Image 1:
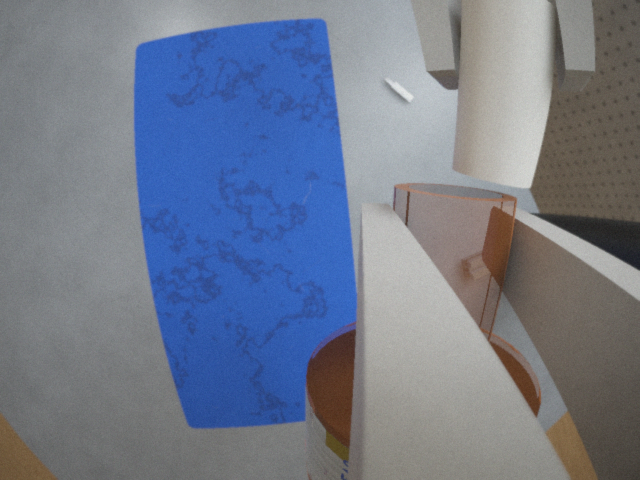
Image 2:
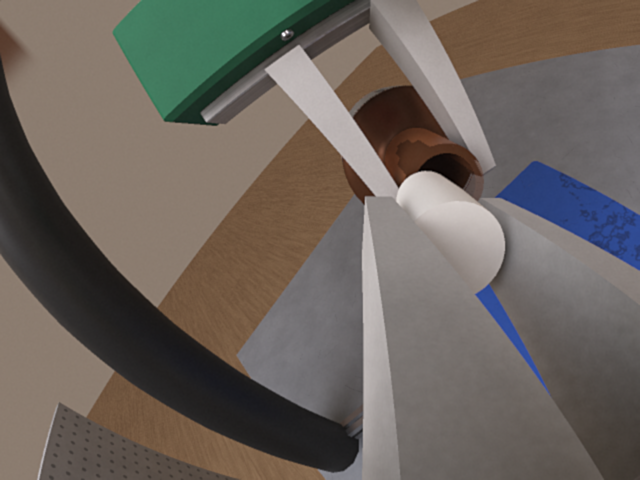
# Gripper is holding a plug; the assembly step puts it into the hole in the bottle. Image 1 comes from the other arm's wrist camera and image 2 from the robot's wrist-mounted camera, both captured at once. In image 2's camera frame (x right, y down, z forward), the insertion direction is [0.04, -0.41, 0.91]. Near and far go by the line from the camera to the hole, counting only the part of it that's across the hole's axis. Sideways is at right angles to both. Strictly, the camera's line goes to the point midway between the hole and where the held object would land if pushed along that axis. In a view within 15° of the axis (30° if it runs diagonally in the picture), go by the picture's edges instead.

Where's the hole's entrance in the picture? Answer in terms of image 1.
[455, 190]
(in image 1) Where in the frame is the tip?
[491, 176]
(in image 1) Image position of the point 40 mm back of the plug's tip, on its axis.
[509, 24]
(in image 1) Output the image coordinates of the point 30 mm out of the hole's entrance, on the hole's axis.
[460, 72]
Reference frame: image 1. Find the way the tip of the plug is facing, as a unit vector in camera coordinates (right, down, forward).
[-0.09, 0.93, 0.35]
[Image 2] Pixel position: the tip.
[425, 200]
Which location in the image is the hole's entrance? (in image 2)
[445, 185]
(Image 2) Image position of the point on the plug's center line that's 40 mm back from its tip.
[449, 246]
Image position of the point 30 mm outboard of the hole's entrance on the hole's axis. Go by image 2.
[477, 216]
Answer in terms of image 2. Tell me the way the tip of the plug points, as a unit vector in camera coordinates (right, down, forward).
[0.15, -0.36, 0.92]
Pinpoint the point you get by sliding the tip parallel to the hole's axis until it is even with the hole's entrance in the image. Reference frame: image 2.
[422, 196]
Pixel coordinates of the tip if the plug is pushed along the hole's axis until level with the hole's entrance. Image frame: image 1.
[489, 193]
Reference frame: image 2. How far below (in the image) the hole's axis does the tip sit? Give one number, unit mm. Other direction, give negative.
5
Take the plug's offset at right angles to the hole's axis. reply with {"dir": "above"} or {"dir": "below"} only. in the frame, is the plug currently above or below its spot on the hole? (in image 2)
{"dir": "below"}
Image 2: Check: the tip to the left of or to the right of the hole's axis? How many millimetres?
Left, 8 mm
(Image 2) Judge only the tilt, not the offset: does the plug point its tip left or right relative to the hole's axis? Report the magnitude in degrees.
Right, 6.6°
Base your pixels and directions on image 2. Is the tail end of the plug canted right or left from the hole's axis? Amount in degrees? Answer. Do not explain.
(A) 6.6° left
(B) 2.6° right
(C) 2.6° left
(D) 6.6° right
A
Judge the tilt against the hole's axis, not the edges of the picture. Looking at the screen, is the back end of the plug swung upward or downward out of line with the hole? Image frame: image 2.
upward
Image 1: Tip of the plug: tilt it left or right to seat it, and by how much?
Right by 6.1°
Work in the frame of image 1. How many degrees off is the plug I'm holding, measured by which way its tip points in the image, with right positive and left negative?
-6.1°
